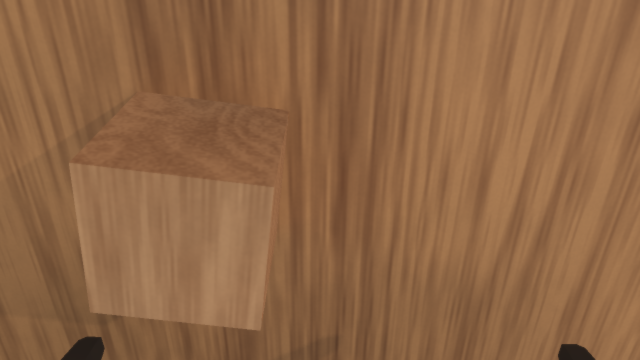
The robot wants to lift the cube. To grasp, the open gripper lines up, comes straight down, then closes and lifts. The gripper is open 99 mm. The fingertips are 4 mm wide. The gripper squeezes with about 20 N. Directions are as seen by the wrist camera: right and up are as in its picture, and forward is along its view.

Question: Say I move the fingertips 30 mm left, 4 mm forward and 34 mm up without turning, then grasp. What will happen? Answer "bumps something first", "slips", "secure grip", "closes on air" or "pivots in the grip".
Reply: secure grip
